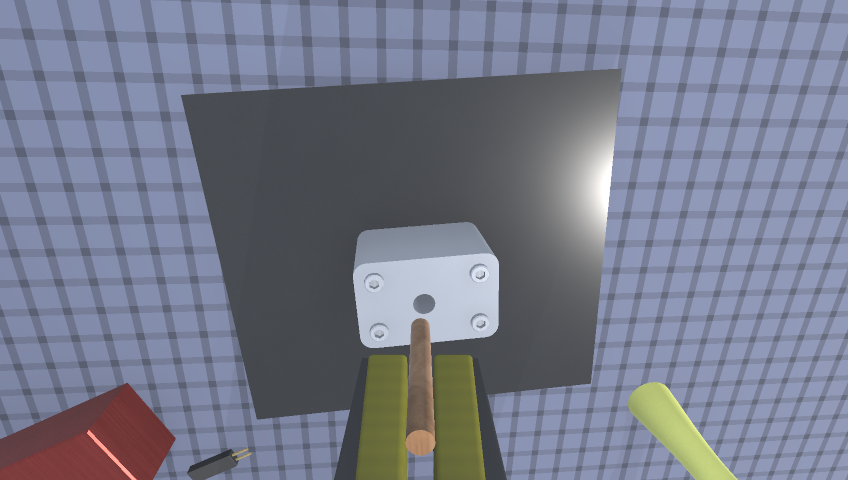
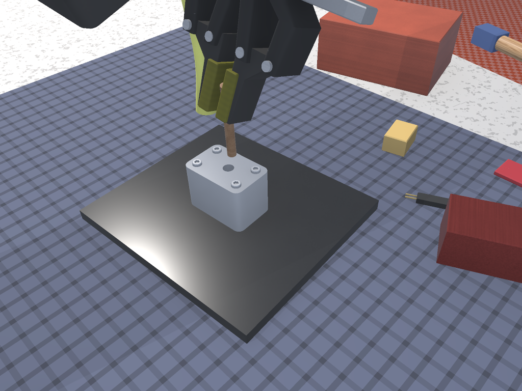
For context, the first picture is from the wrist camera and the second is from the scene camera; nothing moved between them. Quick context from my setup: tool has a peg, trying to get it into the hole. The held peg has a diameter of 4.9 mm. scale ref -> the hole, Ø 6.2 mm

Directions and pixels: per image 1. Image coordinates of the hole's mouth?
(424, 304)
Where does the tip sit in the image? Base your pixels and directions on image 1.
(420, 326)
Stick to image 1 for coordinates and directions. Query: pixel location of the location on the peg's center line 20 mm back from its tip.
(420, 367)
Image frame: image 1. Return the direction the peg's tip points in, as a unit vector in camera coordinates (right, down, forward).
[0.00, -0.25, 0.97]
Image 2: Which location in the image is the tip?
(231, 154)
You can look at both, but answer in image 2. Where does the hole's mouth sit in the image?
(228, 167)
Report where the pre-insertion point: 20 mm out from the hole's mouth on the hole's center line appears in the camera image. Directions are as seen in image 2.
(225, 136)
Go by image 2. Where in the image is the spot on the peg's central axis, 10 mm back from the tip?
(230, 139)
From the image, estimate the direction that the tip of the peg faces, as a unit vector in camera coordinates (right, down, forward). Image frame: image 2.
[0.03, 0.65, 0.76]
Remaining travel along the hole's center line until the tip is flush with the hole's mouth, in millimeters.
9.2 mm
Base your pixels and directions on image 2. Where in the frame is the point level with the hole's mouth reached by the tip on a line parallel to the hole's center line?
(233, 168)
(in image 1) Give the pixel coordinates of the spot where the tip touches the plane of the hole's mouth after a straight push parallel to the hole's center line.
(417, 309)
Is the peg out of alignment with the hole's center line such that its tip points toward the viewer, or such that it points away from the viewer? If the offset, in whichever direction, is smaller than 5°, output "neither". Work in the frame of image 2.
Away
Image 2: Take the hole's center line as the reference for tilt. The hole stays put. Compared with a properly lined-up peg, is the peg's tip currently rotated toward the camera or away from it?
The tip is rotated 8° away from the camera.
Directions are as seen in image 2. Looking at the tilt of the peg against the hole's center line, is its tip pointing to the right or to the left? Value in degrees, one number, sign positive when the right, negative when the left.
1
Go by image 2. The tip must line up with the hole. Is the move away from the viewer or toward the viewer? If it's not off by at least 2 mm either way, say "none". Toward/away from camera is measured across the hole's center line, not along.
none
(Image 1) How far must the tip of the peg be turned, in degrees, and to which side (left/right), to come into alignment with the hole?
4 degrees, left
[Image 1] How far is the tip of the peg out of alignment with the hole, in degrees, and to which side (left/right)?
4 degrees, right
